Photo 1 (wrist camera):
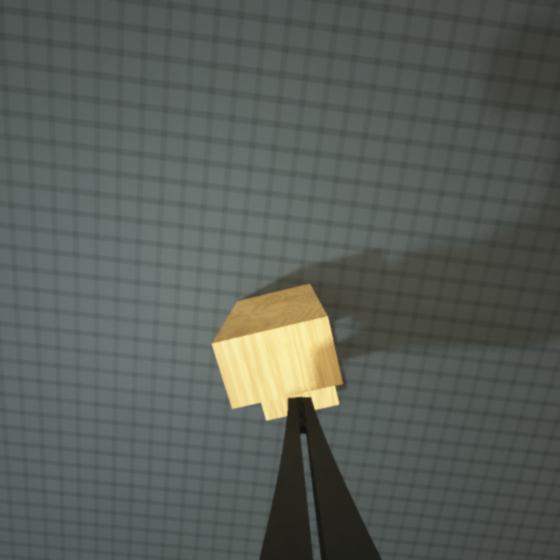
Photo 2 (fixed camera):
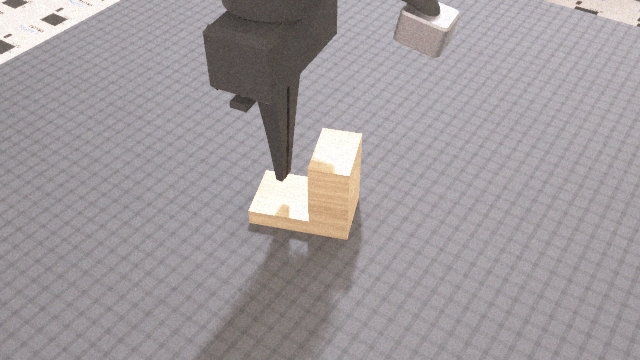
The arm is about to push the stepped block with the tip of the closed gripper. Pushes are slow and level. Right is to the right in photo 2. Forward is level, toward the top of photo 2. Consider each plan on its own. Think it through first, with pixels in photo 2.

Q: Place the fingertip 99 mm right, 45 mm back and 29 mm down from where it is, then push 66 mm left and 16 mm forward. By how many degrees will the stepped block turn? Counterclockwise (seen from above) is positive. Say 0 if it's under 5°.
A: Center of mass: (323, 188)
Path: (400, 238) to (322, 224)
Looking along the push, its line passes 23 mm left of the center of mass.
Pushing on the left turns it clockwise.
Answer: -25

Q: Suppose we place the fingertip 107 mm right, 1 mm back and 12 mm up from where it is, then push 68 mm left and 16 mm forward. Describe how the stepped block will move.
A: Center of mass: (323, 188)
Path: (409, 166) to (329, 154)
Looking along the push, its line passes 22 mm right of the center of mass.
Pushing on the right turns it counterclockwise.
Answer: It slides, and turns counterclockwise by about 30° (seen from above).

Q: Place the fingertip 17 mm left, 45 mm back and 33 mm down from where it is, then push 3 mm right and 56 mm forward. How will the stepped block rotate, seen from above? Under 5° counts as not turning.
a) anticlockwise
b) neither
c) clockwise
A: Center of mass: (323, 188)
Path: (263, 241) to (269, 195)
Looking along the push, its line passes 49 mm left of the center of mass.
Pushing on the left turns it clockwise.
Answer: c

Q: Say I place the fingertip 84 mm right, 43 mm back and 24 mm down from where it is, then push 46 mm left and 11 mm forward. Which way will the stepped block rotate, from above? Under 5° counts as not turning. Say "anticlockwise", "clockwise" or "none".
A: Center of mass: (323, 188)
Path: (383, 232) to (328, 223)
Looking along the push, its line passes 24 mm left of the center of mass.
Pushing on the left turns it clockwise.
Answer: clockwise

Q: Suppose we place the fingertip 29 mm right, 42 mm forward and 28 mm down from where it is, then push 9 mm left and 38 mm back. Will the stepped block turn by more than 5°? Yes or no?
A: Center of mass: (323, 188)
Path: (317, 168) to (306, 196)
Looking along the push, its line passes 16 mm right of the center of mass.
Pushing on the right turns it counterclockwise.
Answer: Yes

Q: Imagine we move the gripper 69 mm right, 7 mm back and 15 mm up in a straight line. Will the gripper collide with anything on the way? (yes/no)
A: Path of the gripper's tip: (283, 176) to (365, 168)
Height above the table: 38 mm to 54 mm
After 22 mm, a finger hits the stepped block at (318, 141).
Answer: yes

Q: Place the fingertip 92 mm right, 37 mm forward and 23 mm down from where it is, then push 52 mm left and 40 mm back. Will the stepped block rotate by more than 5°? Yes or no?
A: Center of mass: (323, 188)
Path: (385, 167) to (330, 198)
Looking along the push, its line passes 1 mm left of the center of mass.
The fingertip meets that side 39° from head-on, so it slides along it, and the force ends up left of the center of mass.
That turns it clockwise.
Answer: Yes
